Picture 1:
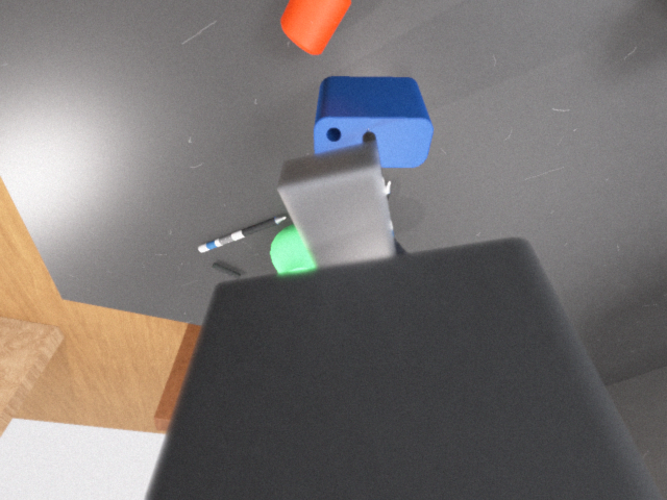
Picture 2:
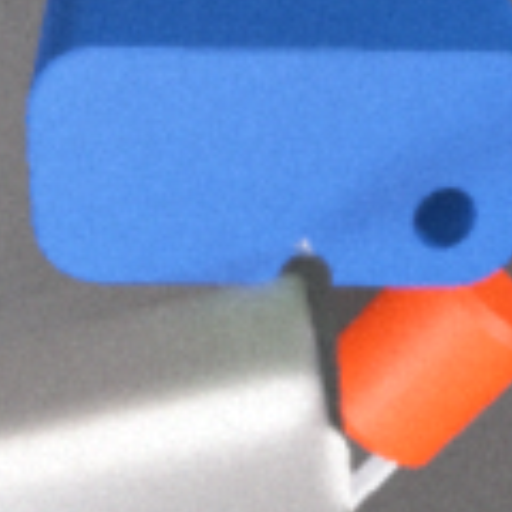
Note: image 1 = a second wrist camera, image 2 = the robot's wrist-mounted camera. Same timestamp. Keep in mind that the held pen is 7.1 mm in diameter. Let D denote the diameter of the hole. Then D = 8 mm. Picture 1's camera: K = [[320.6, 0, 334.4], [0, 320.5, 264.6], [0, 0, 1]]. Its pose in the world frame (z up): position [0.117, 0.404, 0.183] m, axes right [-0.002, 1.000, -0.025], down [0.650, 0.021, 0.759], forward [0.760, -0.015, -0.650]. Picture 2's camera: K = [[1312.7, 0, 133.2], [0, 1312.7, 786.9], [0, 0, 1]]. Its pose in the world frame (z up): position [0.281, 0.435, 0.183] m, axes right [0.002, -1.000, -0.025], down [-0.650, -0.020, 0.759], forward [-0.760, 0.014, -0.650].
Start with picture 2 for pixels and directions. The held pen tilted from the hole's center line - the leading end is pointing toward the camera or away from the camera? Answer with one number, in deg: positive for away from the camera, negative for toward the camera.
1
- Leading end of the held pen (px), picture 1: (367, 129)
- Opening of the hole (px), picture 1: (333, 134)
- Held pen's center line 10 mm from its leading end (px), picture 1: (369, 138)
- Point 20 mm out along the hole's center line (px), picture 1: (332, 154)
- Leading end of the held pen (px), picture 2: (302, 243)
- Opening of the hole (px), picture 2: (444, 219)
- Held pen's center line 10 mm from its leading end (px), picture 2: (304, 282)
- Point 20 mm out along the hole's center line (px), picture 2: (466, 301)
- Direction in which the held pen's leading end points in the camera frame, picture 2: [0.06, -0.75, 0.65]
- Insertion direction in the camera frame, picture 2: [0.02, -0.76, 0.65]
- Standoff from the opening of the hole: 0 mm
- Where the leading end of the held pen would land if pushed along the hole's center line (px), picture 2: (302, 243)
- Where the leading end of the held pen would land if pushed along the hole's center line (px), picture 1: (367, 129)
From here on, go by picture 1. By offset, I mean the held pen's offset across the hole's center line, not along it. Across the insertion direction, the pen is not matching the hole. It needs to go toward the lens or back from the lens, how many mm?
Back from the lens, 2 mm.
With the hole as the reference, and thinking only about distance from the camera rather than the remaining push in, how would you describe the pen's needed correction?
Further from the camera
